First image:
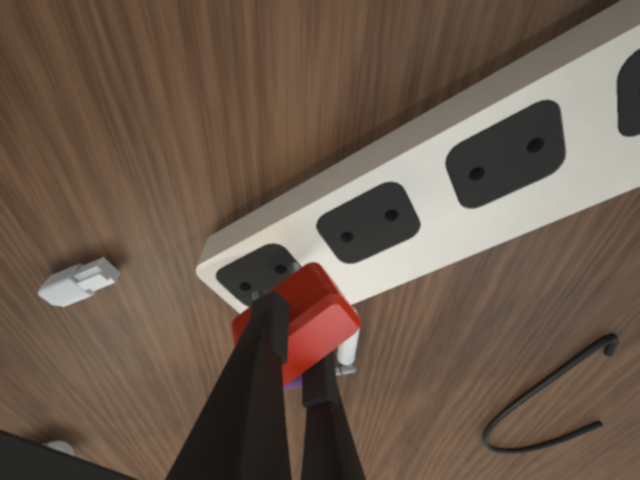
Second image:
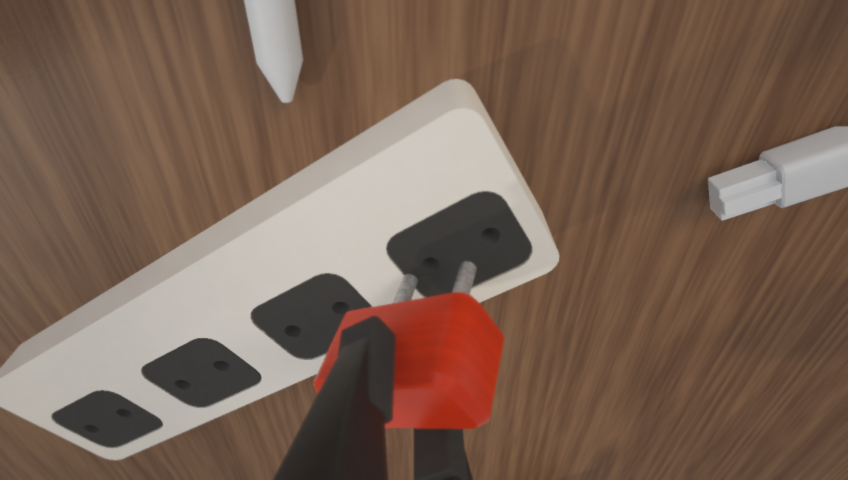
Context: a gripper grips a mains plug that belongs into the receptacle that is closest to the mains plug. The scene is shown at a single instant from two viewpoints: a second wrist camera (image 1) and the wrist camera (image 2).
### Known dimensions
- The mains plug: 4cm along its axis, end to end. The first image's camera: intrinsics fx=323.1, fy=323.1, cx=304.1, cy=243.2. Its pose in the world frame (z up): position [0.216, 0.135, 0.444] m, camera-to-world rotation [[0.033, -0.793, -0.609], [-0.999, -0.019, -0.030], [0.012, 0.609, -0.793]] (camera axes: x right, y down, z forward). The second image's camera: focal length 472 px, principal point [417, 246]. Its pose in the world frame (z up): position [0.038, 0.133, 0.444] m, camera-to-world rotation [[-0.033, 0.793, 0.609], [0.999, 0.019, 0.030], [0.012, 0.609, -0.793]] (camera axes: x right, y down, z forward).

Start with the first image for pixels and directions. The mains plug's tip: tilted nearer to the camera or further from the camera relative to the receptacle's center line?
Further
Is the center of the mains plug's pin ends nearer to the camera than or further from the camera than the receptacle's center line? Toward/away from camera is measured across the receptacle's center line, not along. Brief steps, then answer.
The first image: tip at [275, 279], receptacle at [262, 278]
The second image: tip at [438, 272], receptacle at [459, 250]
Let g be the gap along the axis, d the offset away from the first image's camera, and s the offset to the right in the first image
s ≈ 5.3 mm
In the first image it looks 0.1 mm out along the axis: 0.69 g + 0.72 d - 0.02 s = 0.1
In the second image it looks 5.0 mm out along the axis: 0.62 g - 0.75 d - 0.23 s = 5.0
Solving: g = 4.8 mm, d = -4.3 mm
Answer: Nearer
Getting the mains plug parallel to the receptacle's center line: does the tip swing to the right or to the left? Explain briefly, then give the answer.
Tip at [275, 279]
30 mm back along its center line: [294, 327]
If it were straight, that would be at [269, 340]
The difference has a component of 22.7 px to the right
At about 2.93 px/mm, that's 22.7 / 2.93 = 7.7 mm
Its tail end leans asin(7.7 / 30) = 15° that way, so its tip points to the left
Answer: Right
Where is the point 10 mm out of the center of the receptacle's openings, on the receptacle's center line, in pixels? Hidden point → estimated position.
[260, 295]
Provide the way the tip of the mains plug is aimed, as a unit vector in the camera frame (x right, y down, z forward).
[-0.30, -0.44, 0.85]
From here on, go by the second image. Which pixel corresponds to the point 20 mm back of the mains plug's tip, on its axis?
[418, 332]
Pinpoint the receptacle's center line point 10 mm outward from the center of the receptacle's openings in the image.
[462, 274]
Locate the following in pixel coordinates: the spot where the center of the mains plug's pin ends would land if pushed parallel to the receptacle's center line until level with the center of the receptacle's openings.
[437, 261]
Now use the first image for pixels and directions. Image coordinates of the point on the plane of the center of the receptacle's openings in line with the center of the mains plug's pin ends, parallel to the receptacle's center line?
[275, 272]
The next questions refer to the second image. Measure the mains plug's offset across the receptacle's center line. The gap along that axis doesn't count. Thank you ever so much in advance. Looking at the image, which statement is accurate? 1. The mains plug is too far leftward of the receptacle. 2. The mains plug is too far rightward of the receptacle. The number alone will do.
1
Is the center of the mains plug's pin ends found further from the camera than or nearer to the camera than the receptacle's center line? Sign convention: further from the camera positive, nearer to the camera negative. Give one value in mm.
+2.8
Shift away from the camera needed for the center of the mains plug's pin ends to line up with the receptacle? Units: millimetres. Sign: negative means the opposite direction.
-2.8
